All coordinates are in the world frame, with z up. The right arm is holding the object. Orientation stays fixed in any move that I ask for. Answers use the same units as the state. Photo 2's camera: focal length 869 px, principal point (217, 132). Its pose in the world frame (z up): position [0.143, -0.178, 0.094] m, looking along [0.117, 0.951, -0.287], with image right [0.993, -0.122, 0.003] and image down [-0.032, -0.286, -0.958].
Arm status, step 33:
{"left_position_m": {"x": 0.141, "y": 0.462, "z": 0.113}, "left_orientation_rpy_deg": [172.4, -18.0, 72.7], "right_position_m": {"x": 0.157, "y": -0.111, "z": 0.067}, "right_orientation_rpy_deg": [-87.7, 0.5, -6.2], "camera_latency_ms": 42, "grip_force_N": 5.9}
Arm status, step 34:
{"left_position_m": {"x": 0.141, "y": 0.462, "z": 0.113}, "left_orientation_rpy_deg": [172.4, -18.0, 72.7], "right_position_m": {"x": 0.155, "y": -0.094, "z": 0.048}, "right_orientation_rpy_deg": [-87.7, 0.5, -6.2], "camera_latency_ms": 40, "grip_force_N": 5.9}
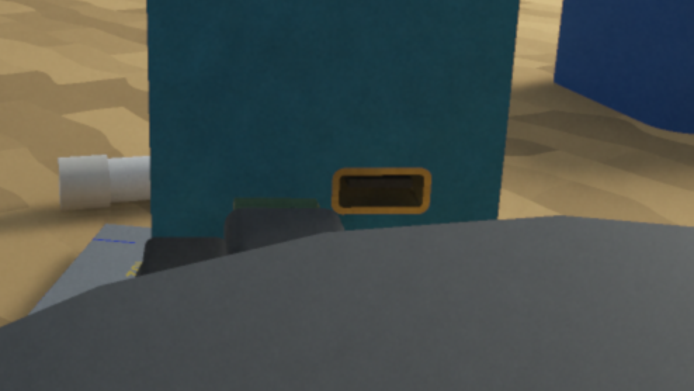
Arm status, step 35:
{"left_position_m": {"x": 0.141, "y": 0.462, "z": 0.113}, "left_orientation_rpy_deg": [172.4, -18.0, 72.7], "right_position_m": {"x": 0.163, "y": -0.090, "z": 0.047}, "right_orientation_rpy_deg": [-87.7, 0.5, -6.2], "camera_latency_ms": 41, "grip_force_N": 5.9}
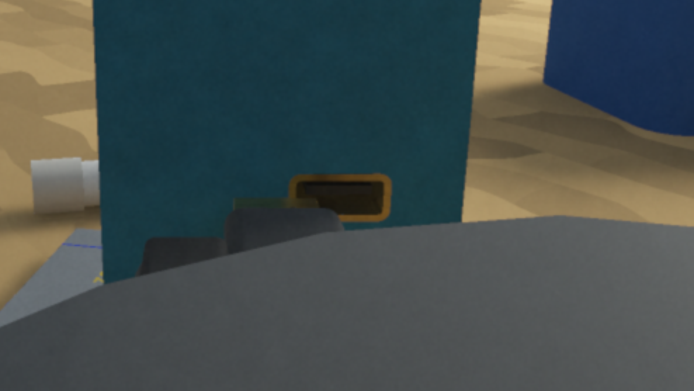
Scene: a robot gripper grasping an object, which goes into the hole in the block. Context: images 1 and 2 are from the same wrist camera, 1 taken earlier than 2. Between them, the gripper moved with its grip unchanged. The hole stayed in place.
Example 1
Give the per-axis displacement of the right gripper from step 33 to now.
{"x": 0.006, "y": 0.021, "z": -0.020}
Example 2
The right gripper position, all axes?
{"x": 0.163, "y": -0.090, "z": 0.047}
